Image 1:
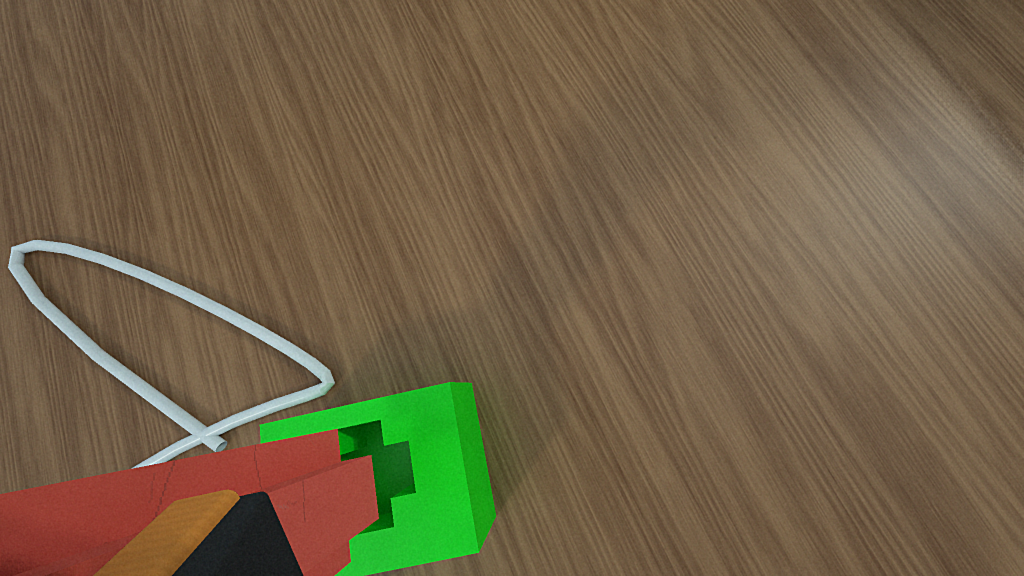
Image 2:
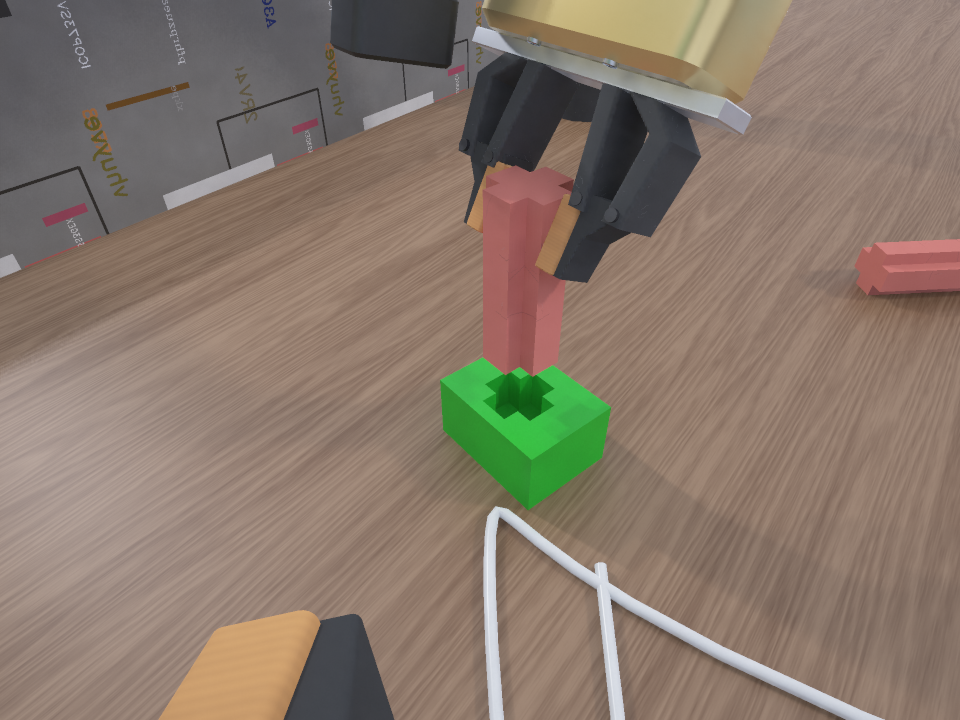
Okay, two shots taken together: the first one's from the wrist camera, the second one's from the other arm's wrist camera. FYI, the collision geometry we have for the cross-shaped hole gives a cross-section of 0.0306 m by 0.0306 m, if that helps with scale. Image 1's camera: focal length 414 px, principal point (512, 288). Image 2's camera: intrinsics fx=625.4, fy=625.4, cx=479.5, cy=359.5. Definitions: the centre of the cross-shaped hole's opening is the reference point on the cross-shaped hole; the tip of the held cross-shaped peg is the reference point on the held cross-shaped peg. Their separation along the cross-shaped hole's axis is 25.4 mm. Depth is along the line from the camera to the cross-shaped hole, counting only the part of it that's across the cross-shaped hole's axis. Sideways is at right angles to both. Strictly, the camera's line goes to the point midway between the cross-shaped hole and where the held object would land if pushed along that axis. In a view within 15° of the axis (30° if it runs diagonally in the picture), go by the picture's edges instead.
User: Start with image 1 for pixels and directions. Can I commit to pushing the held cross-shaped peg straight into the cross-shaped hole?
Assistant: Yes. It's lined up and straight, so slide it straight in.
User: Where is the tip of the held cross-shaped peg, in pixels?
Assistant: (315, 498)
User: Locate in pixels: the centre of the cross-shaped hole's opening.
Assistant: (363, 476)
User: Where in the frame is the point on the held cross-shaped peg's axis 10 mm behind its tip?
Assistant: (290, 510)
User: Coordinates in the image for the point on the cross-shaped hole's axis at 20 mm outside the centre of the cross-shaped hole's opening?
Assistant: (327, 493)
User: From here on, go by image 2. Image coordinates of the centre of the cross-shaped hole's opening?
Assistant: (519, 394)
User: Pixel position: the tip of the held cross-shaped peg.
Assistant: (520, 351)
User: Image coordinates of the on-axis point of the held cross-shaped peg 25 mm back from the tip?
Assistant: (523, 303)
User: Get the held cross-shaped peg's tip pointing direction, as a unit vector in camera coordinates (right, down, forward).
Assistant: [0.01, 0.76, 0.65]
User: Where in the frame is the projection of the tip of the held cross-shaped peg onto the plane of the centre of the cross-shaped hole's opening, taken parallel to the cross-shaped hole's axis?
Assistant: (518, 394)
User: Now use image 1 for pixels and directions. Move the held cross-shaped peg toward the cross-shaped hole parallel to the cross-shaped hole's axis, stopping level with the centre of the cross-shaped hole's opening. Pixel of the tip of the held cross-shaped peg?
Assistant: (363, 476)
